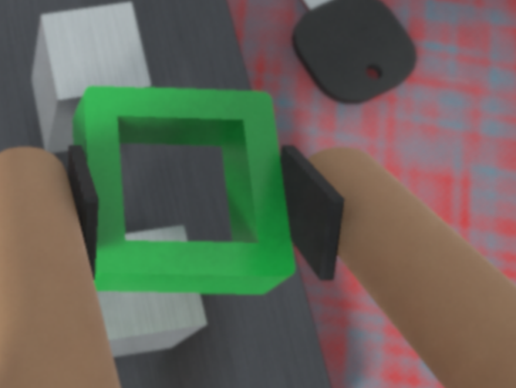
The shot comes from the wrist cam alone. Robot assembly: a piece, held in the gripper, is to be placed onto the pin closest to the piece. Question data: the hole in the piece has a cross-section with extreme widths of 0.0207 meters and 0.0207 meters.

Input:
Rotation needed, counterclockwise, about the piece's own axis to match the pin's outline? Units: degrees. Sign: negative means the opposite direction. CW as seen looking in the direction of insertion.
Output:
+9
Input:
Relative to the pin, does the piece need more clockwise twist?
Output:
No.
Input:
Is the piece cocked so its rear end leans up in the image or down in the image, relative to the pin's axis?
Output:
Up
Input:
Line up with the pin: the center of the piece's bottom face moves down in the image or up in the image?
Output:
Down
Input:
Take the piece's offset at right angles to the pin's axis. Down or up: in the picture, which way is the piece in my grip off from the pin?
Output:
up
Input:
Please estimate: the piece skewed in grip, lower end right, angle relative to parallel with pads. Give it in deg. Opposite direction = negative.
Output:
-5
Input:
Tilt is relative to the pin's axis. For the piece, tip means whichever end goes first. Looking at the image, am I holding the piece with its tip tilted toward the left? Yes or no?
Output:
Yes
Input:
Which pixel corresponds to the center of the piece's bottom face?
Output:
x=167, y=201
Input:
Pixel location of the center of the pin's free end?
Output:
x=145, y=281
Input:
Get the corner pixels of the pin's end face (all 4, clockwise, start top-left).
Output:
x=85, y=240, x=183, y=225, x=206, y=324, x=105, y=340
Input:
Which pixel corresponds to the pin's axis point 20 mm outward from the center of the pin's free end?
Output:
x=166, y=257
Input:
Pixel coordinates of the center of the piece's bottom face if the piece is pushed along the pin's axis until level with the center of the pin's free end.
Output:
x=154, y=219
